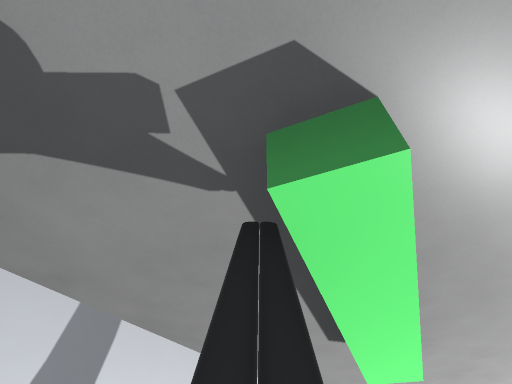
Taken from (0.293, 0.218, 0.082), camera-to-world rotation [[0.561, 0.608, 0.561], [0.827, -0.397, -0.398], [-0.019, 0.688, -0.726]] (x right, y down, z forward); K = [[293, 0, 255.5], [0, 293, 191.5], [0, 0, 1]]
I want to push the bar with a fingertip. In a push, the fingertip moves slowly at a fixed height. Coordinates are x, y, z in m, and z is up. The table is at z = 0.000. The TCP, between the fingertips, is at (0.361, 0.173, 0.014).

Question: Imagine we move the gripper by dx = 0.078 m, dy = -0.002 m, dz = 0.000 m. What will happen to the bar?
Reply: It slides along with almost no turn.

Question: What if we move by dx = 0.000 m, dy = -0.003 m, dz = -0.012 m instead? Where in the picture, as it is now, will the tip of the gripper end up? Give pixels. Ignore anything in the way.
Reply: (253, 204)
